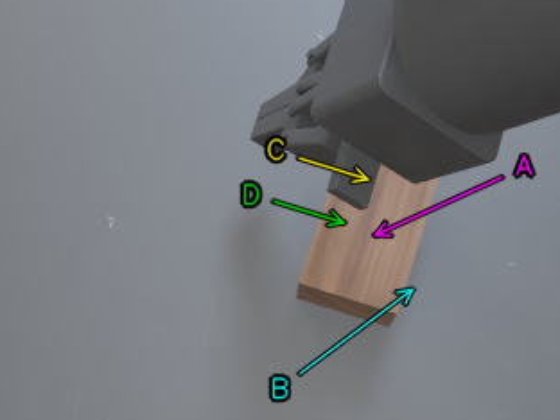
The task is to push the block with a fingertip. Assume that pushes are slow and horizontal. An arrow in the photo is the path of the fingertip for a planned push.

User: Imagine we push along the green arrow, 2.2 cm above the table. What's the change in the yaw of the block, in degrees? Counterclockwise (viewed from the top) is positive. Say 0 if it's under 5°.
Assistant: 0
